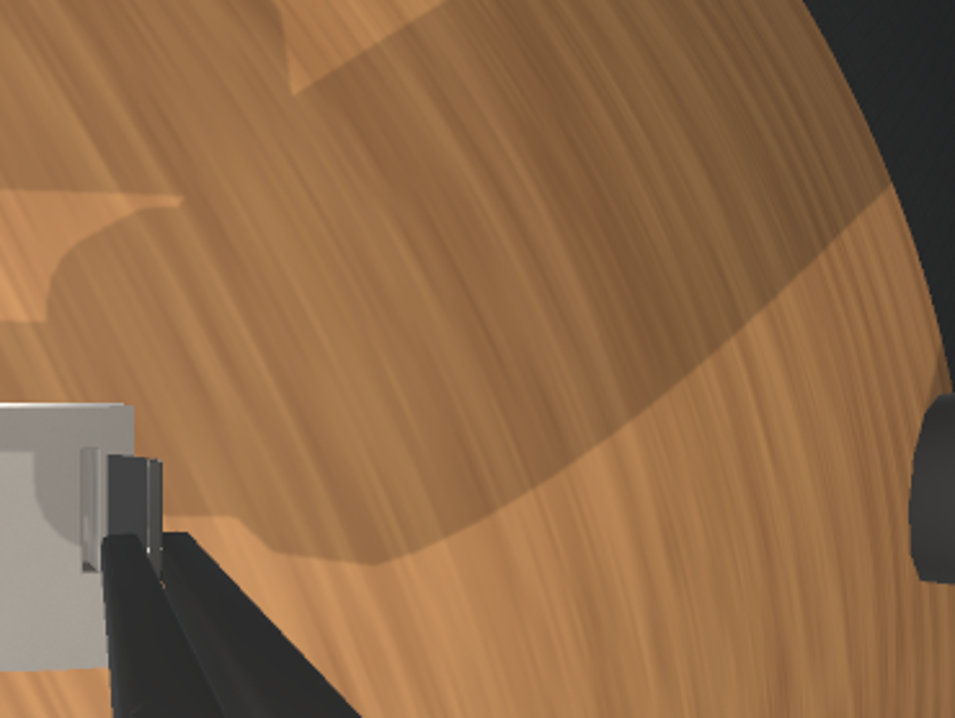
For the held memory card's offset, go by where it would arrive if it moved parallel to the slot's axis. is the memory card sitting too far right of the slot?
yes
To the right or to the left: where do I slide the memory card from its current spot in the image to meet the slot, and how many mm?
To the left, 0.9 mm
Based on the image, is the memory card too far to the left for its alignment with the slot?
No
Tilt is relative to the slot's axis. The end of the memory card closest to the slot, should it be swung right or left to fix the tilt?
It should be swung left.
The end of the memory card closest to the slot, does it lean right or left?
It leans right.
